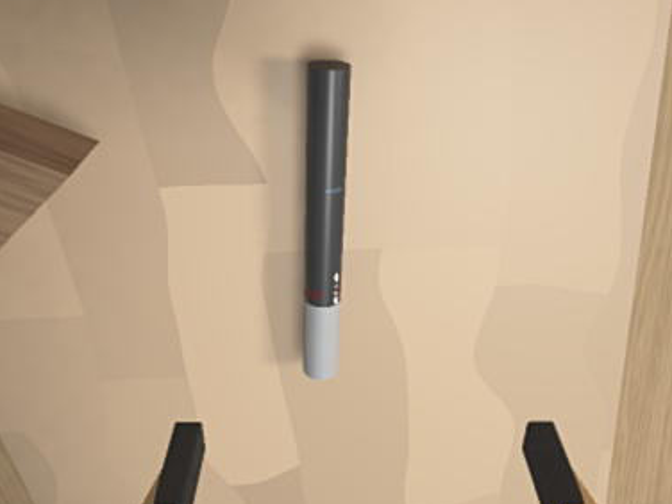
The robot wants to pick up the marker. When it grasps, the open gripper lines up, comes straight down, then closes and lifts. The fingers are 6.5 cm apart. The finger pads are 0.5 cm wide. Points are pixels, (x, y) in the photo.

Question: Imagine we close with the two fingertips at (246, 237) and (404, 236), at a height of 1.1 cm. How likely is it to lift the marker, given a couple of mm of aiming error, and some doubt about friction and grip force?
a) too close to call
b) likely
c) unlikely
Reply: a
